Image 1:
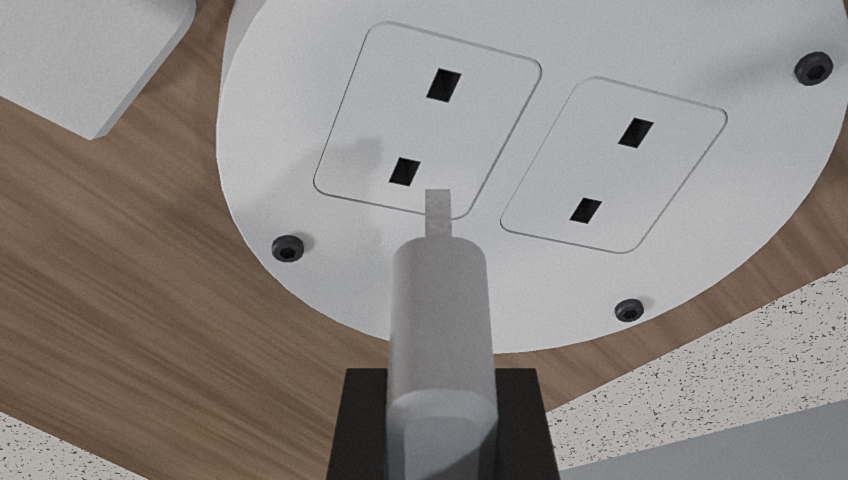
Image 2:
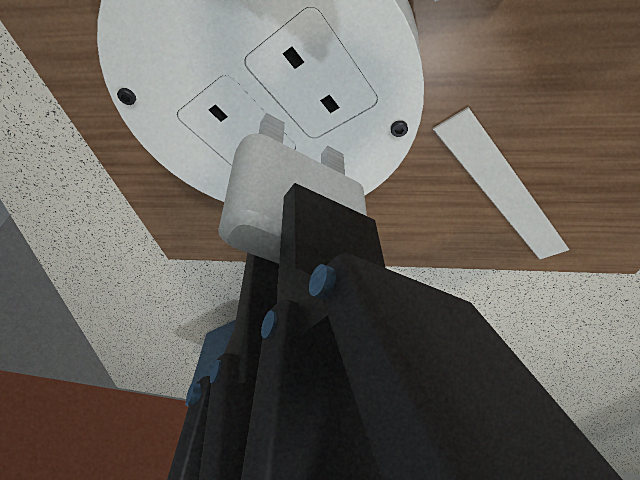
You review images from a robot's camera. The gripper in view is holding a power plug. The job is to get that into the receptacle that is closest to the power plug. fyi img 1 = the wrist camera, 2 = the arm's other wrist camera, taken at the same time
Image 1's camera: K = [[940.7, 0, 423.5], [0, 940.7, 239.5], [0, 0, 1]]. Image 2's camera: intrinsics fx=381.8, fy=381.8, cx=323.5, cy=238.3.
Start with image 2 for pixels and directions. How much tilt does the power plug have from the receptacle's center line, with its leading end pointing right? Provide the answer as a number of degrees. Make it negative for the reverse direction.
-6
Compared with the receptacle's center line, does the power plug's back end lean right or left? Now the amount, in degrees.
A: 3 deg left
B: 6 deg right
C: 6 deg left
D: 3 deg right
B
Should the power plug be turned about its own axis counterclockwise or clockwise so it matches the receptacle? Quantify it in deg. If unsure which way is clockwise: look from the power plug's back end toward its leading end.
Clockwise, 20 deg
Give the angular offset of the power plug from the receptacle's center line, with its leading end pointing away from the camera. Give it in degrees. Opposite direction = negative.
3
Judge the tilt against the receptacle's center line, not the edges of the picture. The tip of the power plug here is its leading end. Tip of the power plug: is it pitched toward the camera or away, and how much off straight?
Away, 3°
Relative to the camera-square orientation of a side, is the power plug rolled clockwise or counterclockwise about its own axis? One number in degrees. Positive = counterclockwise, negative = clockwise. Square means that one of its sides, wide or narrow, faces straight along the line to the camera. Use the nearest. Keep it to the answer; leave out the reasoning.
-30
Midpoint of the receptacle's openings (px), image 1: (423, 130)
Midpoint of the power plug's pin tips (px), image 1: (437, 253)
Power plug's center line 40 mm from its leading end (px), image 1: (440, 451)
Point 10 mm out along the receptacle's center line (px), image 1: (428, 164)
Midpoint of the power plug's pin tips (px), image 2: (303, 137)
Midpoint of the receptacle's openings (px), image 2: (312, 82)
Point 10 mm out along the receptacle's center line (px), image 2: (309, 97)
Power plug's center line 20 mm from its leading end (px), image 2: (302, 179)
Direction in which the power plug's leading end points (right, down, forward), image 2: [-0.02, -0.77, 0.64]
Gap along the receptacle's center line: 33.6 mm
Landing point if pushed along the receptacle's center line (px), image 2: (315, 81)
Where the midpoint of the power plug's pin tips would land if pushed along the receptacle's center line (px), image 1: (419, 128)
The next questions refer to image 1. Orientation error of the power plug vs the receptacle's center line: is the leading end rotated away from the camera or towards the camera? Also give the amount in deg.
Away, 5 deg
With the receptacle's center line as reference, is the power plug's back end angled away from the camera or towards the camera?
Towards
